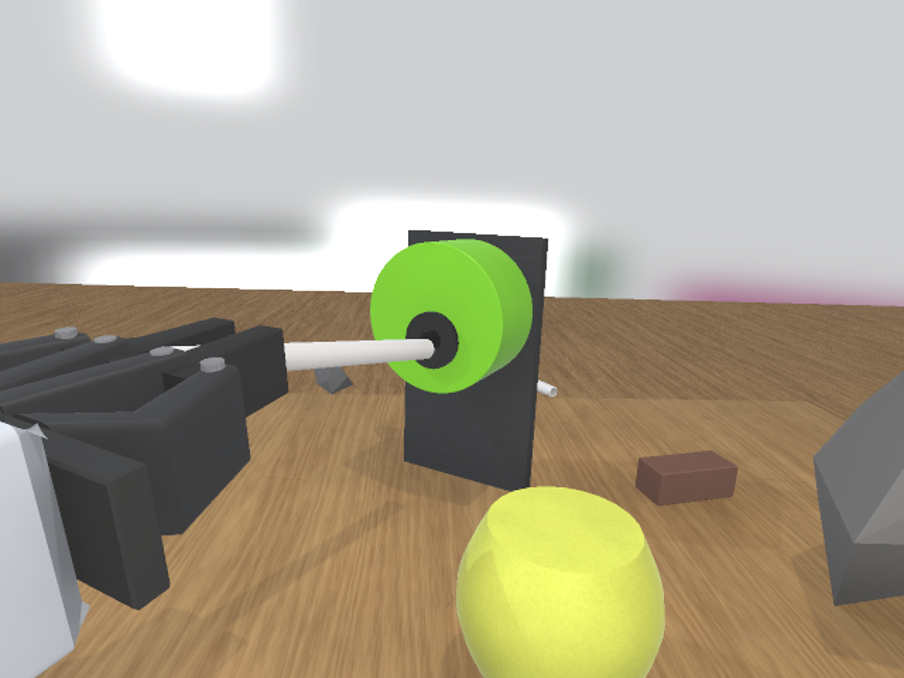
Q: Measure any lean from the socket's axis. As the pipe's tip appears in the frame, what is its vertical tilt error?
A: Tip tilted down
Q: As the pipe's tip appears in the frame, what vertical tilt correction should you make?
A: Tip tilted up
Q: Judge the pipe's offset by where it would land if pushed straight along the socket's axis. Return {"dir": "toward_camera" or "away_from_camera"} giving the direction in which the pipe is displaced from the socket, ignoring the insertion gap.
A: {"dir": "toward_camera"}
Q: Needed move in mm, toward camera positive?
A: -3.9 mm
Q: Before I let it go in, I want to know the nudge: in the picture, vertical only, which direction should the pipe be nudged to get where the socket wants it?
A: Up
